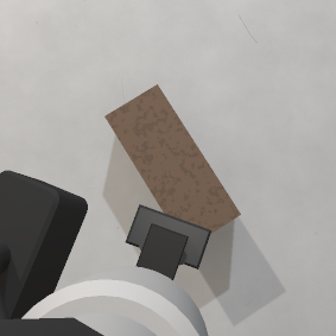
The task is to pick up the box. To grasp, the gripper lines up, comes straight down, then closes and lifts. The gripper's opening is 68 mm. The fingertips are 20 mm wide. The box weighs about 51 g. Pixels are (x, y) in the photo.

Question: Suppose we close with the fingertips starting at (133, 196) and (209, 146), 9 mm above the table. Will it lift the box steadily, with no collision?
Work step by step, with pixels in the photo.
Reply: Way in: clear.
The fingers overlap it by 36 mm from their tips.
Width at the pads: 42 mm
Once gripped, the pads press on it head-on.
Weight: about 51 g
Center of mass: (173, 168), 1 mm horizontally from the middle of where it's gripped
The pads can hold that.
Answer: Yes
